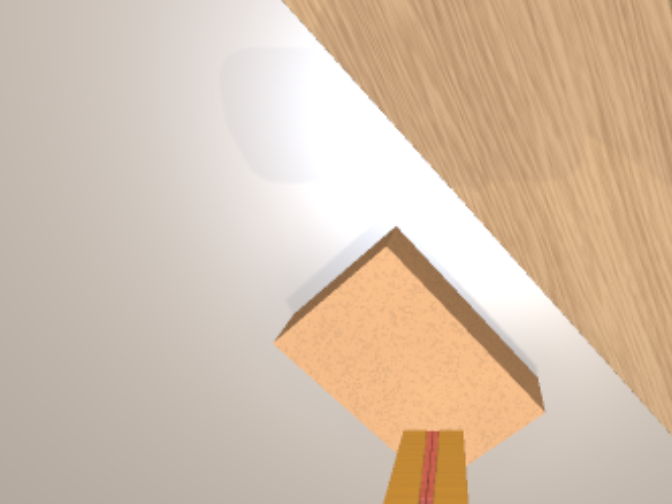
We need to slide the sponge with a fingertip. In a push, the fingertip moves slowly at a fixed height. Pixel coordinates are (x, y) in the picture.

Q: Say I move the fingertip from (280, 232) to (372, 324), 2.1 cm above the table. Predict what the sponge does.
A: It slides along with almost no turn.
